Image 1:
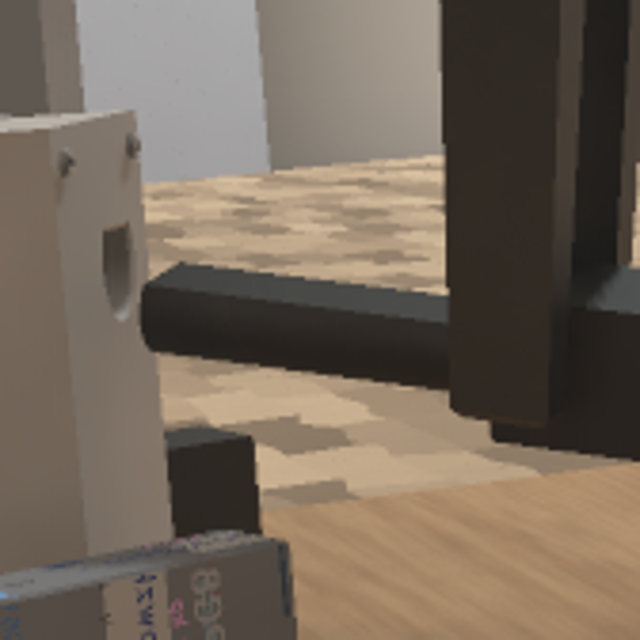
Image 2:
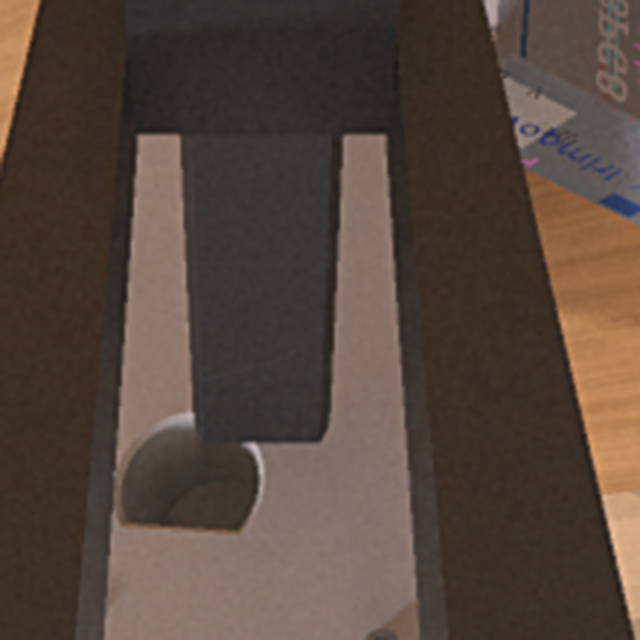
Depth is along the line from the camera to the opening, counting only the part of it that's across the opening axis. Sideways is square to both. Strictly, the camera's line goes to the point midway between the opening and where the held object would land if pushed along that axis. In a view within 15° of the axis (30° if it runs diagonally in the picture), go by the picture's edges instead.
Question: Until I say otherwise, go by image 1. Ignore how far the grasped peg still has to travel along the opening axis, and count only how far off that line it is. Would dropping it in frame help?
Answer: No
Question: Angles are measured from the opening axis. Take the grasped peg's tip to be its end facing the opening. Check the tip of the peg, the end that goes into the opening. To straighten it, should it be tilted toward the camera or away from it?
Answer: Toward the camera
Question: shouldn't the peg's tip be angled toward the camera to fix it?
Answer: yes
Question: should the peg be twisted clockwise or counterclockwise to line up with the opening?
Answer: clockwise
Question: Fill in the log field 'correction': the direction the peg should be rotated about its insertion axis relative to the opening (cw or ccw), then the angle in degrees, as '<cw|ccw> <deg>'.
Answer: cw 9
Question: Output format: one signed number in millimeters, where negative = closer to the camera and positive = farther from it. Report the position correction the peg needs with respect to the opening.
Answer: 9.5
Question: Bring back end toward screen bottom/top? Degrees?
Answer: Toward screen top, 10°
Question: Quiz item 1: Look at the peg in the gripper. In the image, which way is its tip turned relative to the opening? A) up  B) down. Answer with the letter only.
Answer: A
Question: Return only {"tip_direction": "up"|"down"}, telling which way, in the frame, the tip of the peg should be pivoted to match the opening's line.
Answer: {"tip_direction": "down"}
